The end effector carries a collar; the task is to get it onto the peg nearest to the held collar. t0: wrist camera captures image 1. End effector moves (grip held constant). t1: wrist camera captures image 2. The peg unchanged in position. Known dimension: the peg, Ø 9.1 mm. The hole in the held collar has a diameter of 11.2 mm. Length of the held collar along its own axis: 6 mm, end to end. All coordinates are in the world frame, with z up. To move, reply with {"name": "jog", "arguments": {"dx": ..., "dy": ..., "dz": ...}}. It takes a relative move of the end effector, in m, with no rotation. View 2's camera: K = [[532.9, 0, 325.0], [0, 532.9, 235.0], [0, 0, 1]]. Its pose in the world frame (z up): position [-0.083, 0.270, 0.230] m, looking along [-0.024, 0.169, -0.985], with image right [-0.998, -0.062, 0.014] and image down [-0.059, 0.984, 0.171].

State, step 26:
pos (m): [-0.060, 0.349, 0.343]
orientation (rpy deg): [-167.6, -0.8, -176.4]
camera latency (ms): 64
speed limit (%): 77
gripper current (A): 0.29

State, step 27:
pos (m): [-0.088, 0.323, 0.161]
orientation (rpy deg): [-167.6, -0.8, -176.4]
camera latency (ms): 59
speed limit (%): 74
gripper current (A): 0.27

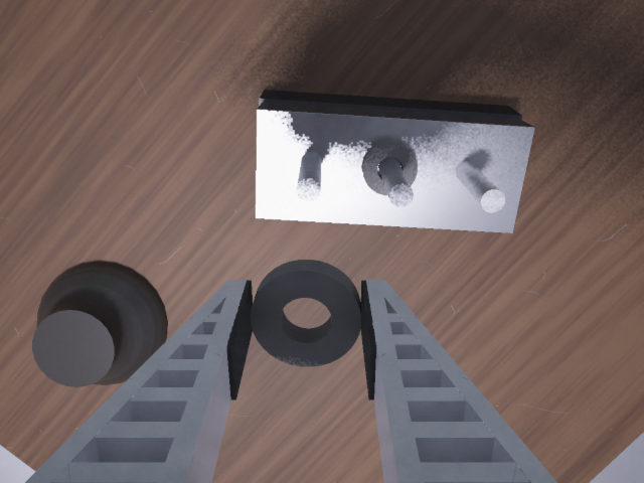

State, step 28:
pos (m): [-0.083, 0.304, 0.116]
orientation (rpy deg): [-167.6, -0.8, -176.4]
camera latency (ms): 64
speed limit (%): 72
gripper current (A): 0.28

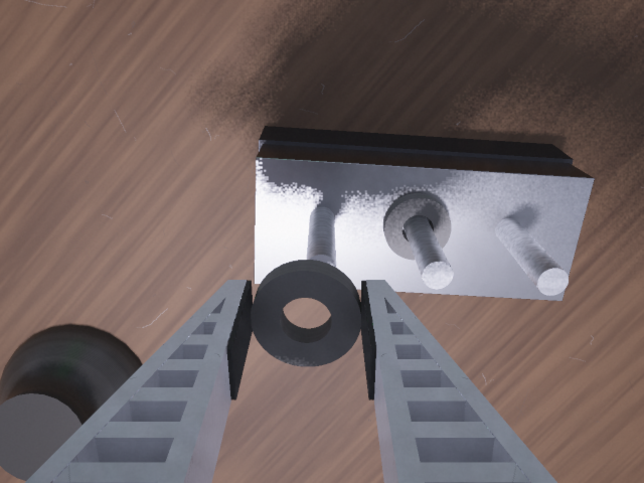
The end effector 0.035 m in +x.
{"name": "jog", "arguments": {"dx": 0.035, "dy": 0.000, "dz": 0.000}}

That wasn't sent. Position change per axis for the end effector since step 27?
[0.005, -0.019, -0.045]
